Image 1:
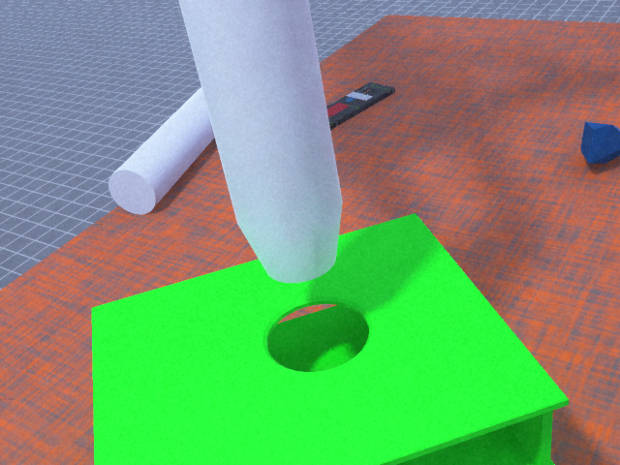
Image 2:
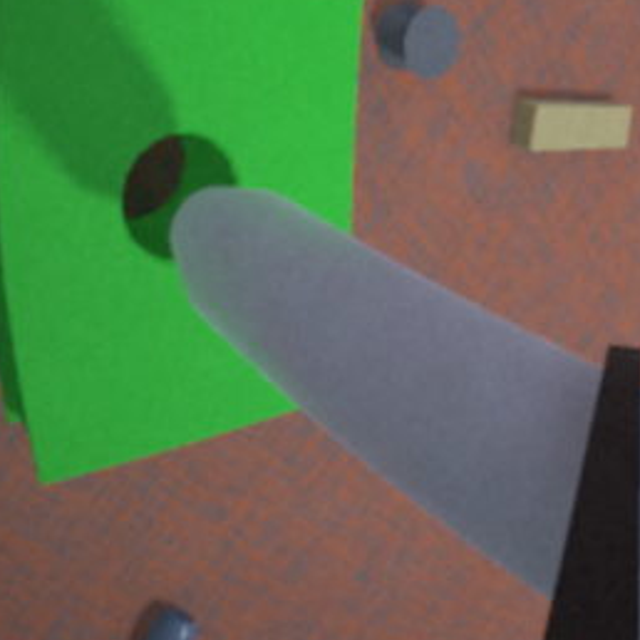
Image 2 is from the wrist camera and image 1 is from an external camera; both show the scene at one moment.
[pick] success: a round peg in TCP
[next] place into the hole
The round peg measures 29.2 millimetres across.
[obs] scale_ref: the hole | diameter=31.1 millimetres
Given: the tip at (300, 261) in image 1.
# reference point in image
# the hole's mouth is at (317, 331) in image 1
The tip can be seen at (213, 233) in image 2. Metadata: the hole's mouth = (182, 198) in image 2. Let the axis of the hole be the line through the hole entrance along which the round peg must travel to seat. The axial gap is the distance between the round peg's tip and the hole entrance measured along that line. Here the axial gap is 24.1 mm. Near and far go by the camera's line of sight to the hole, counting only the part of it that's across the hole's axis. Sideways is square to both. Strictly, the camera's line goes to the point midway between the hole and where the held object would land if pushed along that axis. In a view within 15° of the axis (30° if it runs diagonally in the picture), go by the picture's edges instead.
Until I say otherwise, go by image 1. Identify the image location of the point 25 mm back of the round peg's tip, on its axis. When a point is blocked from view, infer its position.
(284, 184)
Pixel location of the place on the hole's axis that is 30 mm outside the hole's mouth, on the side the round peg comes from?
(300, 251)
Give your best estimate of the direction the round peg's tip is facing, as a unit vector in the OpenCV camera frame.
[0.17, 0.84, 0.51]
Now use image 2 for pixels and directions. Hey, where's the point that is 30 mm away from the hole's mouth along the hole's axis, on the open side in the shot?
(240, 238)
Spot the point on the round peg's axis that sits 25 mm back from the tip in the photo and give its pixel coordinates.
(267, 274)
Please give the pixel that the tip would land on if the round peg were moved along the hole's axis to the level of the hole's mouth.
(169, 200)
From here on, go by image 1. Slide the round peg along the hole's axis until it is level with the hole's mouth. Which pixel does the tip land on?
(313, 325)
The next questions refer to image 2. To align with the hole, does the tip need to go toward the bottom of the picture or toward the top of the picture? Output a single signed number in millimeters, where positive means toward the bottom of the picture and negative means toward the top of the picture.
-2
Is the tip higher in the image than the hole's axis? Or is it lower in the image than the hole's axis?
lower
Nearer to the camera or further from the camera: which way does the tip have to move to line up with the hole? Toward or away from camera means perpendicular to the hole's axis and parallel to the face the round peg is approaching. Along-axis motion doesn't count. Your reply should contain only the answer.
further
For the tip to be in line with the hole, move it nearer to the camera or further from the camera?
further
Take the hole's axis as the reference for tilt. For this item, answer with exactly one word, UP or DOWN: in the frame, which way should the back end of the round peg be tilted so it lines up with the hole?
UP
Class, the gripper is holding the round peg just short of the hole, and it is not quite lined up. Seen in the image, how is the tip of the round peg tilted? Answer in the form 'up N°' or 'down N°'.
up 2°
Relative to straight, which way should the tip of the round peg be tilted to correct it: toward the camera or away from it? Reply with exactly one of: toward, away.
toward
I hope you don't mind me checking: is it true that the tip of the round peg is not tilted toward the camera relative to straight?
Yes
